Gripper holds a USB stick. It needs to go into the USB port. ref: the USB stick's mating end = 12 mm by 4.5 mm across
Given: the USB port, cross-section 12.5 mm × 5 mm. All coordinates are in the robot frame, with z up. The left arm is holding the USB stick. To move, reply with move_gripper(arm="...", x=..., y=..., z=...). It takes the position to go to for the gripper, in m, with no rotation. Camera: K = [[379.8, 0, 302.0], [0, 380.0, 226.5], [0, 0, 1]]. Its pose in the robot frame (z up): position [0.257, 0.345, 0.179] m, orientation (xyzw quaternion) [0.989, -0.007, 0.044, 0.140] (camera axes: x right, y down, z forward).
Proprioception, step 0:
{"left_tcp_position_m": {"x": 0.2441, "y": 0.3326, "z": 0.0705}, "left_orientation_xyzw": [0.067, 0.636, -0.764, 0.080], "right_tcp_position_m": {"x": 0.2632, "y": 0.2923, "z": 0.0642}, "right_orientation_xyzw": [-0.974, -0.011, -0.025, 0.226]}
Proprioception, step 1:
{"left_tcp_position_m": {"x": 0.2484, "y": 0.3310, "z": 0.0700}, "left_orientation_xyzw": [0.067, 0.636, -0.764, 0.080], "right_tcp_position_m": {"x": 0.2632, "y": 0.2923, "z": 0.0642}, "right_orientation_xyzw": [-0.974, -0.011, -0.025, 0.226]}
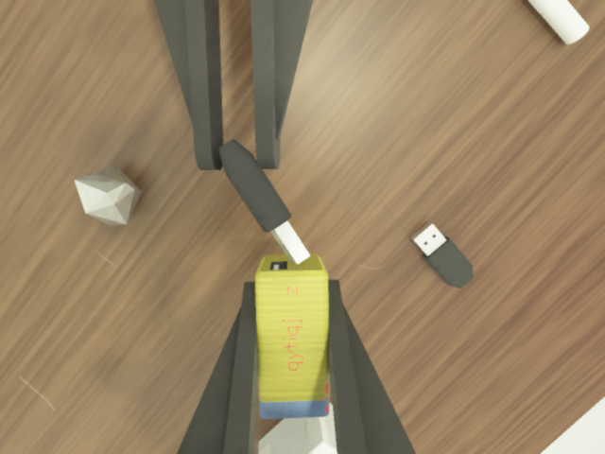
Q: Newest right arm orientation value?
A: [-0.974, -0.011, -0.025, 0.226]

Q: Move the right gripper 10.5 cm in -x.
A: move_gripper(arm="right", x=0.1582, y=0.2923, z=0.0642)
